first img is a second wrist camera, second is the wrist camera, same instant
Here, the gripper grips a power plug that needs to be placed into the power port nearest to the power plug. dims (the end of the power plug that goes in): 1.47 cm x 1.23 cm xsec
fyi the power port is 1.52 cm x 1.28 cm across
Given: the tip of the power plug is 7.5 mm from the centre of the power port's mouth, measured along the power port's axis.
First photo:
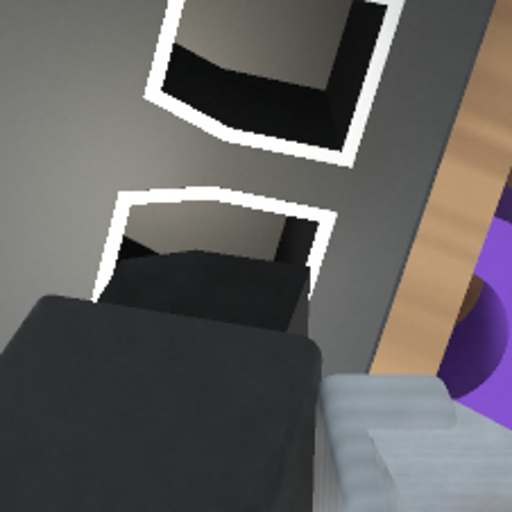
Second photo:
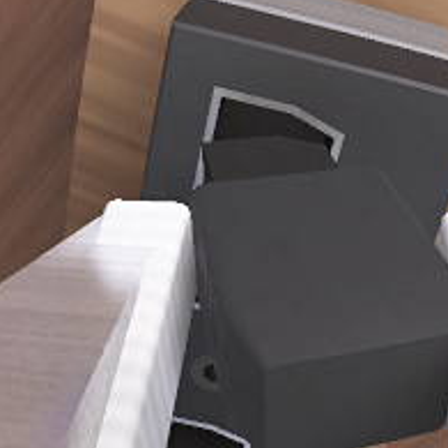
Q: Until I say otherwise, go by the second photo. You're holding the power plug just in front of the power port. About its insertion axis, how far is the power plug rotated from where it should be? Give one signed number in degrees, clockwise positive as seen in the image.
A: -13.1°
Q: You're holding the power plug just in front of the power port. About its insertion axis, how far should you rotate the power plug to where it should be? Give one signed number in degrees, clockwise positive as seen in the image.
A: +13.1°
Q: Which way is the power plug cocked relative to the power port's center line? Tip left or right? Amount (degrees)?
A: left, 16.9°
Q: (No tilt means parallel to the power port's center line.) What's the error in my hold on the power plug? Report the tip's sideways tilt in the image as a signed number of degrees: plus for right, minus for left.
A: -16.9°
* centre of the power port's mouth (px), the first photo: (209,269)
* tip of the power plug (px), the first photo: (213,322)
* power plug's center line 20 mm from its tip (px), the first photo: (140,479)
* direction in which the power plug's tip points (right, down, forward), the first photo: [0.29, -0.29, 0.91]
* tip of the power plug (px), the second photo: (264,181)
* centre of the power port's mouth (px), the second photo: (268,155)
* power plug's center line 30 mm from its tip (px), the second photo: (338,348)
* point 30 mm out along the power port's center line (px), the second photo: (246,290)
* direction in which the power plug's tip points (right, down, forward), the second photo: [-0.28, -0.44, 0.85]
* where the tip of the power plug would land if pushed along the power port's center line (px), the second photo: (268,155)
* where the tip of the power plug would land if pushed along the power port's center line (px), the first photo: (209,269)
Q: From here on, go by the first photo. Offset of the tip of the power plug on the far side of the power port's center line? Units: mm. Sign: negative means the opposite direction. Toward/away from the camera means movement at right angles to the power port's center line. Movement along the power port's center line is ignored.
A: 0.0
